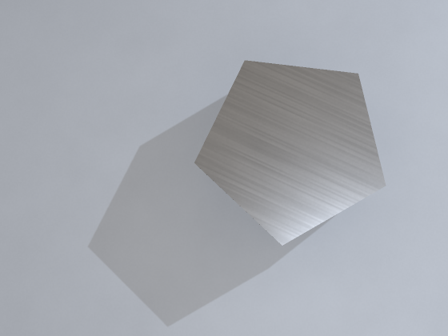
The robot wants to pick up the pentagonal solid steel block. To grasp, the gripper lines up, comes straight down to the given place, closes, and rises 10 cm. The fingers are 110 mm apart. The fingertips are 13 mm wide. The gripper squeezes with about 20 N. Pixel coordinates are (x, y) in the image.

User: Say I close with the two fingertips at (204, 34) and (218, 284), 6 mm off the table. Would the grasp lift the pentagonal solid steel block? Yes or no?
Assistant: No
